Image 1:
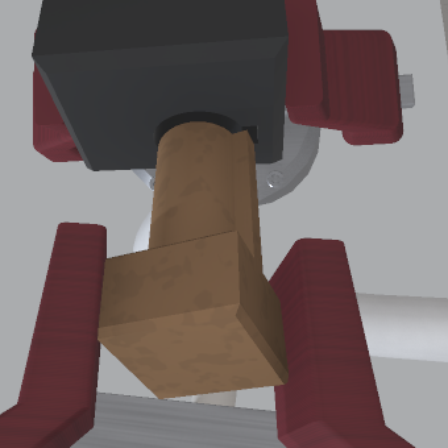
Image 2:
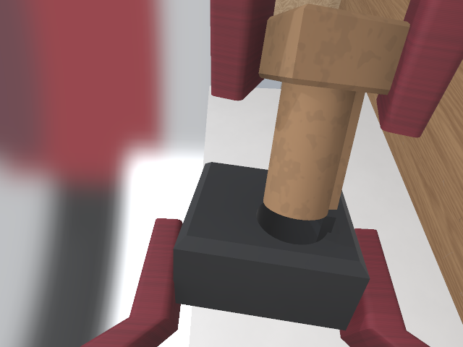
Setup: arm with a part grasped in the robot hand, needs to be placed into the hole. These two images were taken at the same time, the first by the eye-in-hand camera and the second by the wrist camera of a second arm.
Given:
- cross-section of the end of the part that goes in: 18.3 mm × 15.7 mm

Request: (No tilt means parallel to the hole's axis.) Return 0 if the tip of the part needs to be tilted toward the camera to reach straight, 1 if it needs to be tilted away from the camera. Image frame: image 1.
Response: 0
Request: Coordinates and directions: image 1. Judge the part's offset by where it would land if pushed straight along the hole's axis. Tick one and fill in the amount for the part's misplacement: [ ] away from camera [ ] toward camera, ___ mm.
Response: Toward camera, 0.7 mm
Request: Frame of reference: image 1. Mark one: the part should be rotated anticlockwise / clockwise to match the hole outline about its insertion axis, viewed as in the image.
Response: clockwise
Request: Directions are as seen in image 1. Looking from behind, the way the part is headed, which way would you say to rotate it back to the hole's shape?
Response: Clockwise.
